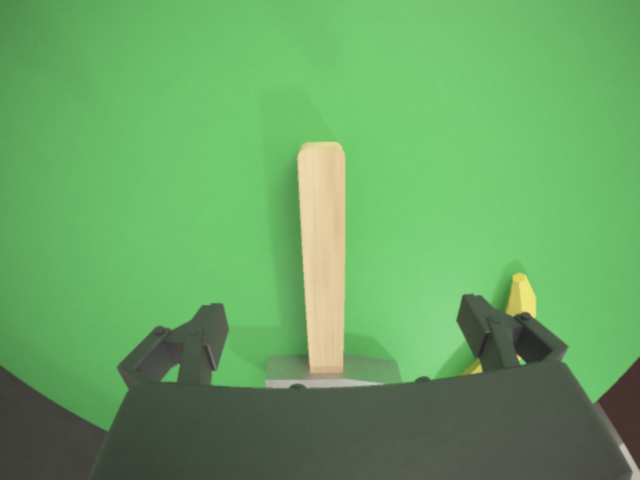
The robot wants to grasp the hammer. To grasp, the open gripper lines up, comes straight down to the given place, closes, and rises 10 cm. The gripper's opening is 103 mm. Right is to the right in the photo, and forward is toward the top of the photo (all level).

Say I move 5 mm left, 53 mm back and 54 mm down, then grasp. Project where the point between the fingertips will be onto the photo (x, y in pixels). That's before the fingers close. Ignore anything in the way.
(327, 325)

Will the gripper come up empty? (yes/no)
no
